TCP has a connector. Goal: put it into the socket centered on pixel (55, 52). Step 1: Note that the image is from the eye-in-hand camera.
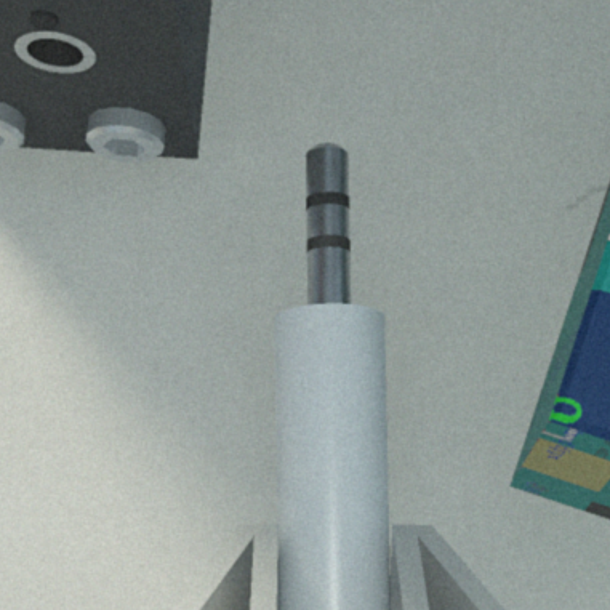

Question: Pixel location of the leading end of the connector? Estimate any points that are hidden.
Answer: (326, 148)
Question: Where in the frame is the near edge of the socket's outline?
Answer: (53, 38)
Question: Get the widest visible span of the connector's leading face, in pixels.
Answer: 30 px
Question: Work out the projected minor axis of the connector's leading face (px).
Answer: 11 px
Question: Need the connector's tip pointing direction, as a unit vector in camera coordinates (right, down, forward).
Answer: [-0.01, -1.00, 0.10]
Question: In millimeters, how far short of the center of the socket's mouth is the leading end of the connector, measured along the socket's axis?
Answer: 1.3 mm
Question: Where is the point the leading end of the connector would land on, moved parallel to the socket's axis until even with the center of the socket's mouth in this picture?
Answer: (328, 132)
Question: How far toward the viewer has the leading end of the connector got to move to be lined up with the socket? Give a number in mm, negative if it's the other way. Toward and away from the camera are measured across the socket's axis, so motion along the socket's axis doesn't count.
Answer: 7.9
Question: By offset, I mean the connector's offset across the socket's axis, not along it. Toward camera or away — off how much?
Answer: 7.9 mm away from the camera.
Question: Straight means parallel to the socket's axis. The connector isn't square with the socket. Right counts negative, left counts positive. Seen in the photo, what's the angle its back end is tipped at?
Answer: -5°
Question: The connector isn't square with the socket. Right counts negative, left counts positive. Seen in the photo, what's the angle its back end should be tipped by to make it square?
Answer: 5°
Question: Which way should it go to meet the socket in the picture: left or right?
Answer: Left
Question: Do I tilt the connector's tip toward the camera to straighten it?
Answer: No.
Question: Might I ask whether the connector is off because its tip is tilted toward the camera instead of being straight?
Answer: Yes
